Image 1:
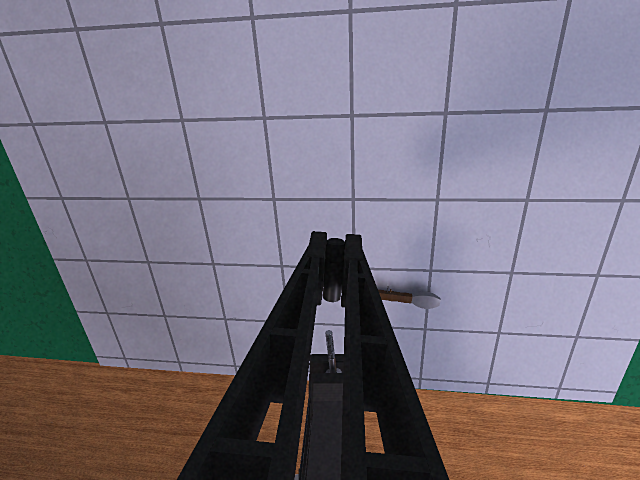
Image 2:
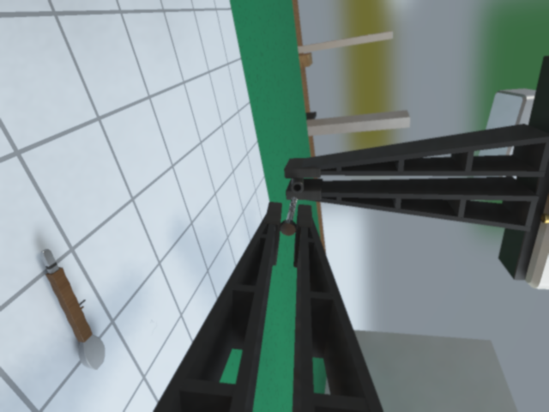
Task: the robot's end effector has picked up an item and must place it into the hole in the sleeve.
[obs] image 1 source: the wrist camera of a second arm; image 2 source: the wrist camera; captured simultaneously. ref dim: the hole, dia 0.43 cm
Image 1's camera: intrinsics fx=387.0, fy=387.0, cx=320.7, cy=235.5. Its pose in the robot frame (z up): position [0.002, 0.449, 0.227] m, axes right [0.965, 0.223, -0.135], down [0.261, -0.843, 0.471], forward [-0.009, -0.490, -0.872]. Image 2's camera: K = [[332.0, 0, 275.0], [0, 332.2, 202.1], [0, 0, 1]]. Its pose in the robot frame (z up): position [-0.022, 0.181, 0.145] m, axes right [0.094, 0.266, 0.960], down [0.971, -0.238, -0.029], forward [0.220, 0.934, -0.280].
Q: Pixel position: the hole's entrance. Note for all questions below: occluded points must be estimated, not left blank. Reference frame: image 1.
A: (331, 298)

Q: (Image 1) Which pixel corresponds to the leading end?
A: (328, 332)

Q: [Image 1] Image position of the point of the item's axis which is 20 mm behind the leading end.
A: (333, 369)

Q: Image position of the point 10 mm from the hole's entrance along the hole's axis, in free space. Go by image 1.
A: (329, 320)

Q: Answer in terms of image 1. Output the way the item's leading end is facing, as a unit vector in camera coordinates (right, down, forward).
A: [-0.10, -0.91, -0.40]

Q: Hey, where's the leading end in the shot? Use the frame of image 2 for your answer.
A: (294, 199)

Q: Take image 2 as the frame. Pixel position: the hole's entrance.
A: (297, 187)

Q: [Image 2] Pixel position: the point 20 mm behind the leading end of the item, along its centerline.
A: (289, 223)

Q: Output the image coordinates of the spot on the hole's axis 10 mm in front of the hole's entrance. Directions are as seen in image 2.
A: (297, 194)

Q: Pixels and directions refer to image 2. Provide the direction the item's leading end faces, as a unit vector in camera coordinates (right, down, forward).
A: [0.16, -0.54, 0.82]

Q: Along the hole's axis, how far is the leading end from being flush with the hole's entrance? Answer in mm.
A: 16.2 mm

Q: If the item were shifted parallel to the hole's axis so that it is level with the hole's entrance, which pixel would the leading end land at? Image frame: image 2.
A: (294, 187)

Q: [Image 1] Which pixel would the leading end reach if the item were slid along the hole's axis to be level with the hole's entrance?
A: (331, 296)

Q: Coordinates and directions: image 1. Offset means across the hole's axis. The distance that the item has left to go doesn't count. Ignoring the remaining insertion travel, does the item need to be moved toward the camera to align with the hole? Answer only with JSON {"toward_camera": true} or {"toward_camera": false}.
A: {"toward_camera": true}

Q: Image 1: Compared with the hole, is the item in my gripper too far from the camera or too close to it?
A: It's too far from the camera.

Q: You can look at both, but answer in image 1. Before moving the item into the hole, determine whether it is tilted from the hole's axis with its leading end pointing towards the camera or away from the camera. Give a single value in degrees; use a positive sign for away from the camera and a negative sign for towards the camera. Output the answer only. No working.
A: -6

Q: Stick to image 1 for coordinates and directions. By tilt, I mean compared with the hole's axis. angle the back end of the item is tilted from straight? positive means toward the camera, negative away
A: -6°

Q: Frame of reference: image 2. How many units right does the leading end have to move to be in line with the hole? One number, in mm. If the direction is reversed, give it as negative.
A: 1.3
